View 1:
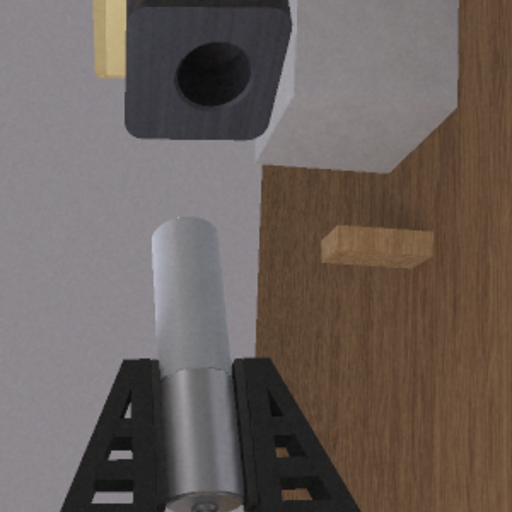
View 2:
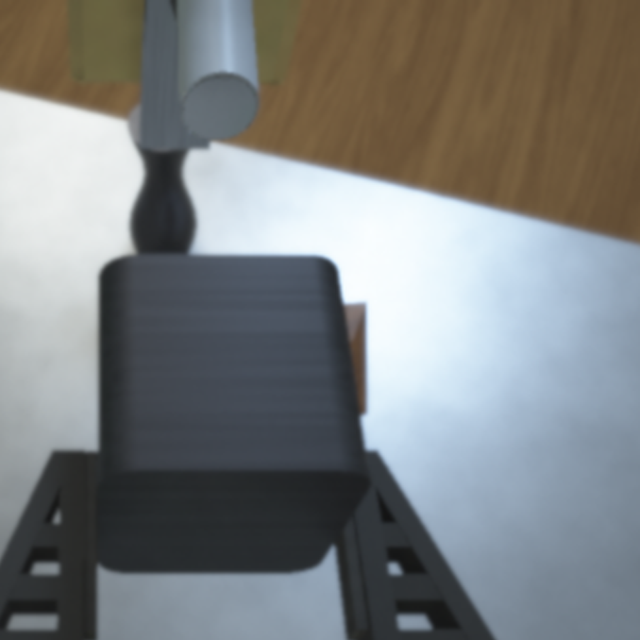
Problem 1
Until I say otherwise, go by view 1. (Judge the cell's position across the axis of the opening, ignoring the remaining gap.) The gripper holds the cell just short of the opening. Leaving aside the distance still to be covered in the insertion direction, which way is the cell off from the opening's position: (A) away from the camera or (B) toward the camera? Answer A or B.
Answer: A

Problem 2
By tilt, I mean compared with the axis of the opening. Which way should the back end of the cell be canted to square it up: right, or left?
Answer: It should be canted left.

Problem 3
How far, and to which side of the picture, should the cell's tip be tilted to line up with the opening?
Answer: 2° to the right

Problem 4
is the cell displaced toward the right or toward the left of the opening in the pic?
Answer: toward the left

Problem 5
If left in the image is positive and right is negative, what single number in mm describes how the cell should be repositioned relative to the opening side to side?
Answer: -6.3 mm

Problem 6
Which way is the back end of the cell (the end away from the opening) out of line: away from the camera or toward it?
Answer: Away from the camera

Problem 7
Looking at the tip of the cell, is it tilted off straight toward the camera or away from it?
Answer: Toward

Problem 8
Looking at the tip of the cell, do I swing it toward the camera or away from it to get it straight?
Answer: Away
